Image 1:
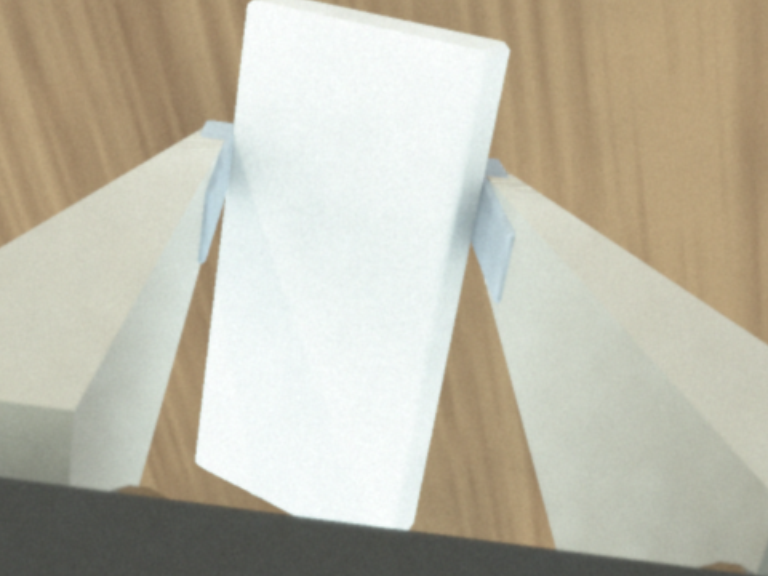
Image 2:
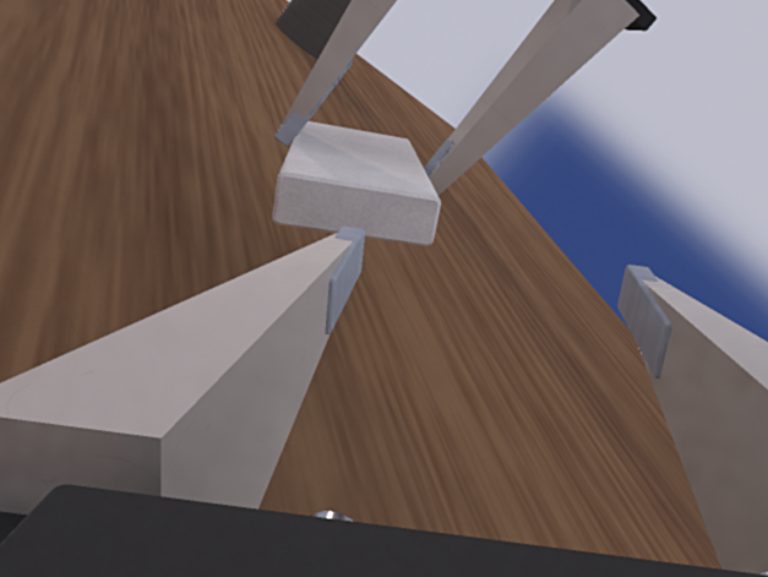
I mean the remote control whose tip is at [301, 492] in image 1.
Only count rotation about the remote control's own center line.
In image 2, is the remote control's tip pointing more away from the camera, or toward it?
Toward
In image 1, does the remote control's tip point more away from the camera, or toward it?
Away
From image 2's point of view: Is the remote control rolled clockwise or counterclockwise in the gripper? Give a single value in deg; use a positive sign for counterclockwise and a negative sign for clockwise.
28
